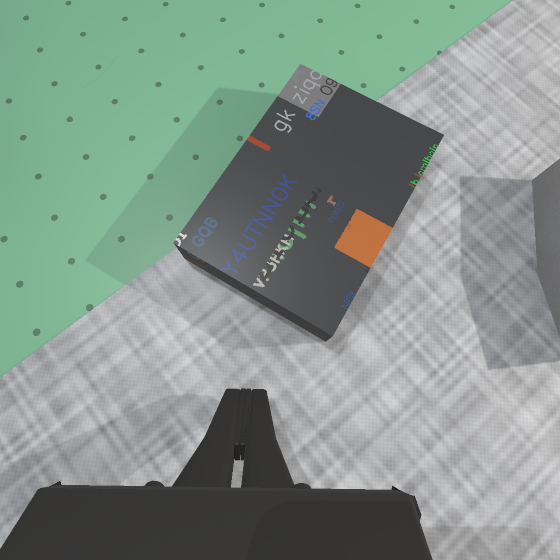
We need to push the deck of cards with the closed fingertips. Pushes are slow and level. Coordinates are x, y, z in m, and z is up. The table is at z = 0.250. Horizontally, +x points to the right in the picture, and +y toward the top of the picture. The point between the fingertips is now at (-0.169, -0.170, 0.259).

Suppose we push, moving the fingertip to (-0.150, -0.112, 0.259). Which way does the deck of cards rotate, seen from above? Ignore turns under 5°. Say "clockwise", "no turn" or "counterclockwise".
no turn

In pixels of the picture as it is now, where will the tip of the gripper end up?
(296, 246)
